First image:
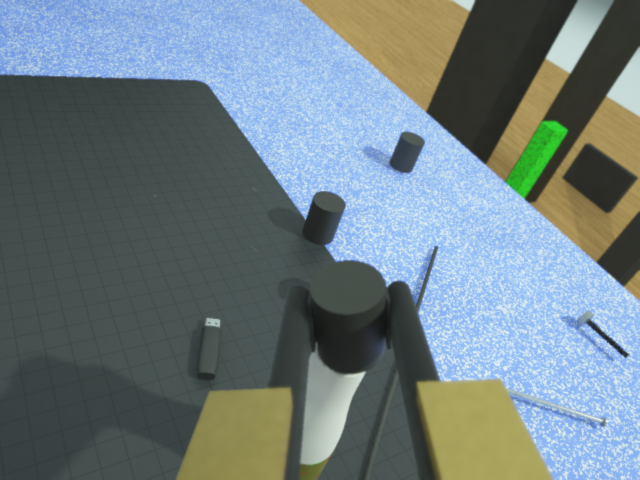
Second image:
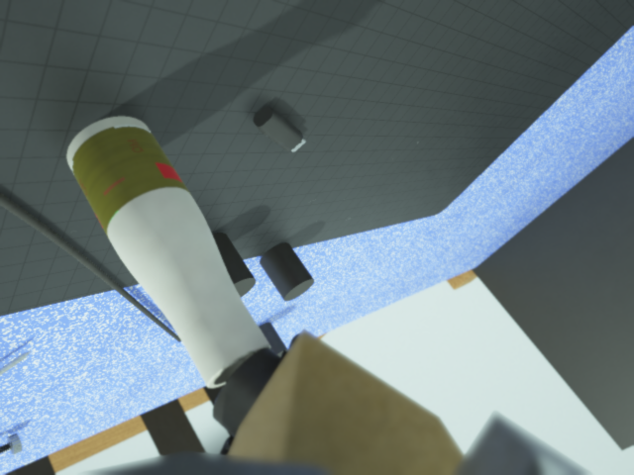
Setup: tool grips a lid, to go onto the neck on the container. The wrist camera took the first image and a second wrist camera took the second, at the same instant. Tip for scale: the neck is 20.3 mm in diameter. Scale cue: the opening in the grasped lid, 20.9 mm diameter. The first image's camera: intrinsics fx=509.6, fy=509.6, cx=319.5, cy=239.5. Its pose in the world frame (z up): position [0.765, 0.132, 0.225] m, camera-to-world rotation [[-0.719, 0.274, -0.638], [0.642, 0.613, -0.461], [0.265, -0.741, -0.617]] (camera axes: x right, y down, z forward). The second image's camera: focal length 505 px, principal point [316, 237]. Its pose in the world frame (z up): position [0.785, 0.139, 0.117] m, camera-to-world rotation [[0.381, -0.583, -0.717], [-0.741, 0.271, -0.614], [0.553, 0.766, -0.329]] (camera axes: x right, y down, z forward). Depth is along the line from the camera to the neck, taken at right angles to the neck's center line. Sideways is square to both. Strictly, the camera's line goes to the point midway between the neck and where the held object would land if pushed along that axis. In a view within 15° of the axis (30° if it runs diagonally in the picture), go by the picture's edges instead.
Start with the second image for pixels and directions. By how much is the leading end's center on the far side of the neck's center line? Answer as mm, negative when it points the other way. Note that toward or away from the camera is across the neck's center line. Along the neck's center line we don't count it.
0.4

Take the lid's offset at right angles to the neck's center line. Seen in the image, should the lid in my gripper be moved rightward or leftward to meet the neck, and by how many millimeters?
Rightward, 1.5 mm

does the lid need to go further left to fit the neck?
no

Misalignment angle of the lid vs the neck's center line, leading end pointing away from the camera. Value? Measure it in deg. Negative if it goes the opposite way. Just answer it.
9

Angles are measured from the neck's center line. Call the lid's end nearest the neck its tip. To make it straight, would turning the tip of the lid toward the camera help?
Yes

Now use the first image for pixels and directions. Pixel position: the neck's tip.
[343, 351]

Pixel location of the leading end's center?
[351, 346]

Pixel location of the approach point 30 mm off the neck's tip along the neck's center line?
[371, 294]

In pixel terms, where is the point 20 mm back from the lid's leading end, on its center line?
[348, 307]

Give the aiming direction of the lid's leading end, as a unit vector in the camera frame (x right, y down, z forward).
[0.08, 0.76, 0.65]

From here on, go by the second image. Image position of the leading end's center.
[243, 383]

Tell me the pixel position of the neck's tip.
[240, 367]

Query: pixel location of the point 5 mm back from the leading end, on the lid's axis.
[256, 394]

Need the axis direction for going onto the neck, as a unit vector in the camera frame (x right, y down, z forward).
[-0.55, -0.77, 0.33]

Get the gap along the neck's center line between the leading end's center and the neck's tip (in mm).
4.0

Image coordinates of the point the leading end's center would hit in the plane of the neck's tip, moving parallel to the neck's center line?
[235, 370]

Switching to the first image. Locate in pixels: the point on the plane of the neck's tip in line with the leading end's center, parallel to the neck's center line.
[347, 353]
